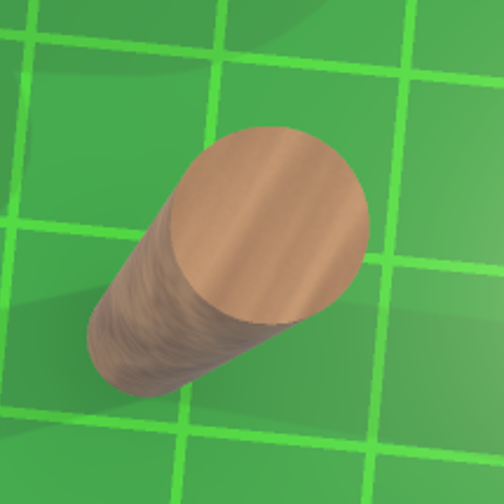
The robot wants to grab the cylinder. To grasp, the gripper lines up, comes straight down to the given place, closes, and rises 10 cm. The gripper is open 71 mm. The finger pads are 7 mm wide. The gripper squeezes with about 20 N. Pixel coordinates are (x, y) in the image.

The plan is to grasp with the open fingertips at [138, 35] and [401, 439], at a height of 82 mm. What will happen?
It's held firmly, and lifts cleanly.
